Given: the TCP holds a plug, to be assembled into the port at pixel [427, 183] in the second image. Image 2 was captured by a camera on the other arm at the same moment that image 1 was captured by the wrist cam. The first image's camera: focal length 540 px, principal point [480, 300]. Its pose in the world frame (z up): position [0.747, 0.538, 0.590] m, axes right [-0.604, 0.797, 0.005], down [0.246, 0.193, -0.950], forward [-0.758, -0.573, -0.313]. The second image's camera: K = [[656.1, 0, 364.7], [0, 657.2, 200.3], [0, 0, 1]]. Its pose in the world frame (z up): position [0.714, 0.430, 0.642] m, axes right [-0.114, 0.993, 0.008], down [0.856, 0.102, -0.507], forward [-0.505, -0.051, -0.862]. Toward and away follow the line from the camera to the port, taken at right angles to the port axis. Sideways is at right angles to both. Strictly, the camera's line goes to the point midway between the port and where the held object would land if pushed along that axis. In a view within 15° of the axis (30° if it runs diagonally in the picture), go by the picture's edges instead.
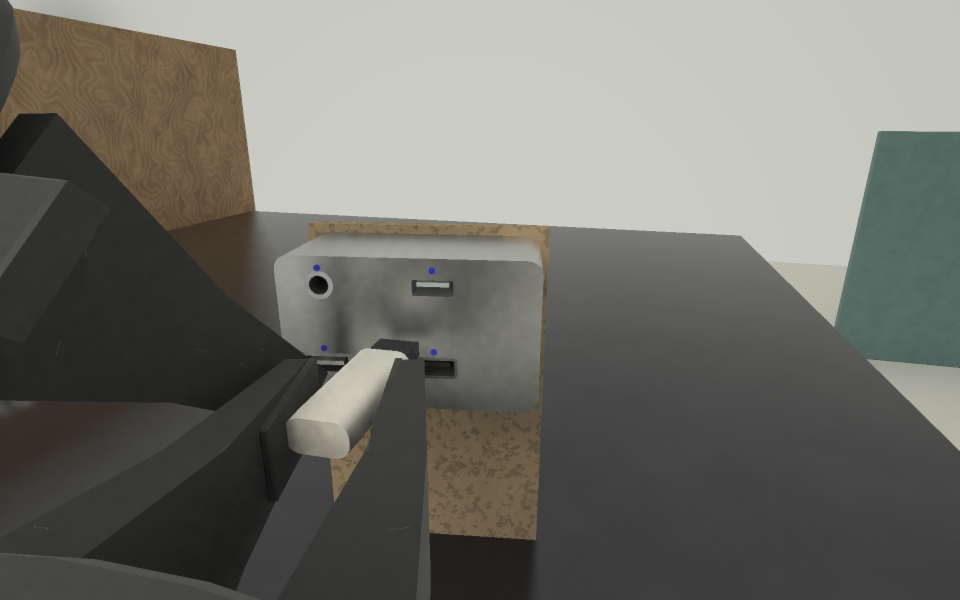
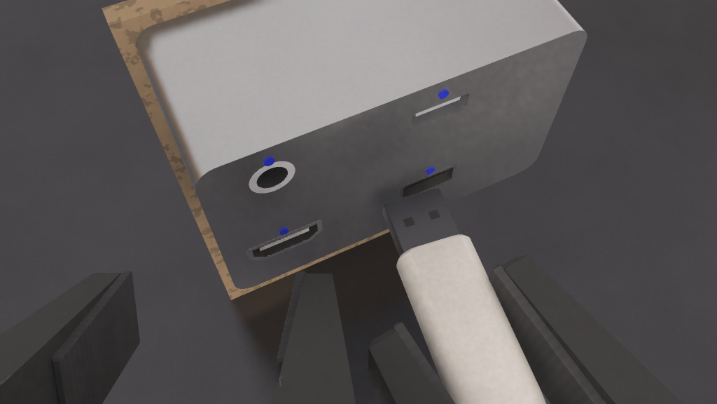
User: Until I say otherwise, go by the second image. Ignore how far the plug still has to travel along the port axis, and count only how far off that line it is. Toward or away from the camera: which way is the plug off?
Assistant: Toward the camera
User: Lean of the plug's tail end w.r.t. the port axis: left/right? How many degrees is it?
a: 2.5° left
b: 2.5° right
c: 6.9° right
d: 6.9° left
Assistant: d
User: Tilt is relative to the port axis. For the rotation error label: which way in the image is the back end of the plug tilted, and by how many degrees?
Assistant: Left, 6.9°
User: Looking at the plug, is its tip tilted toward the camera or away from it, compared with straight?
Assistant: away
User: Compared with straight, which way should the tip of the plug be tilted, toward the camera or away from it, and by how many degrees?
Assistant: Toward the camera, 2.6°
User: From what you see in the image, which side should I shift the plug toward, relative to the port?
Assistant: The right
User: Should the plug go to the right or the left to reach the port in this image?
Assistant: The right
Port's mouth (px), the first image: [434, 368]
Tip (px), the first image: [399, 347]
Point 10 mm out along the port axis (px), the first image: [428, 382]
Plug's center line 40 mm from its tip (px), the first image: [336, 416]
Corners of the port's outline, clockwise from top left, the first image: [413, 359], [454, 361], [454, 376], [414, 374]
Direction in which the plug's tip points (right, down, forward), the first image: [0.21, -0.30, 0.93]
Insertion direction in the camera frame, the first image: [0.08, -0.31, 0.95]
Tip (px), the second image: [410, 200]
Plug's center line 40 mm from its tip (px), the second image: [491, 389]
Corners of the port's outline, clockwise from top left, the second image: [403, 187], [453, 166], [451, 179], [402, 199]
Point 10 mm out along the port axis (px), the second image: [450, 218]
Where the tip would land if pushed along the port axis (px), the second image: [394, 174]
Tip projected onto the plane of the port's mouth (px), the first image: [404, 337]
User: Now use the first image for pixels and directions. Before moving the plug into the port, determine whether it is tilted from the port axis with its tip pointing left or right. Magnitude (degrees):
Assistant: Right, 6.7°
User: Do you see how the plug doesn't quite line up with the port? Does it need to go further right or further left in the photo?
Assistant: It needs to go further right.
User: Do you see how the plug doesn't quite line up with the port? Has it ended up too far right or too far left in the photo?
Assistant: It's ended up too far left.
